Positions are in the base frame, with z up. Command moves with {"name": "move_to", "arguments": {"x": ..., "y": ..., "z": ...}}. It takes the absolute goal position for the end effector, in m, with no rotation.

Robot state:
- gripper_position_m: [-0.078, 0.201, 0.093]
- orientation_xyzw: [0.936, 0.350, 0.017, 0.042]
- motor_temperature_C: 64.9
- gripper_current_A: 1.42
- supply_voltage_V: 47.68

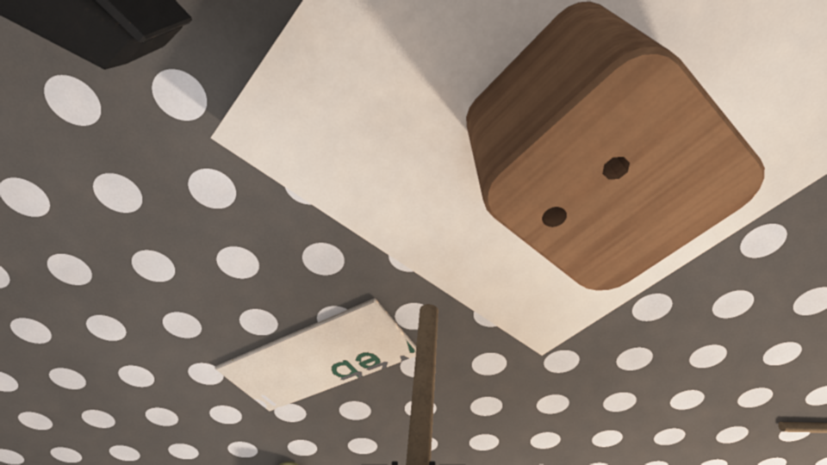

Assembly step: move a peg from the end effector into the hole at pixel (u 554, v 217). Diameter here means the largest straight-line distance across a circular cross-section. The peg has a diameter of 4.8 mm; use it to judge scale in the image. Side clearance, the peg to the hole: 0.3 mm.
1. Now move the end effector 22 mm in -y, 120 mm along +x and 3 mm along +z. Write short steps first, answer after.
Now at [-0.078, 0.201, 0.093]
Move by [0.120, -0.022, 0.003]
x: -0.078 + 0.120 = 0.042
y: 0.201 - 0.022 = 0.179
z: 0.093 + 0.003 = 0.096
Answer: {"name": "move_to", "arguments": {"x": 0.042, "y": 0.179, "z": 0.096}}
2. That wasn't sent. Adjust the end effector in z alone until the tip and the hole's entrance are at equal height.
{"name": "move_to", "arguments": {"x": -0.078, "y": 0.201, "z": 0.093}}
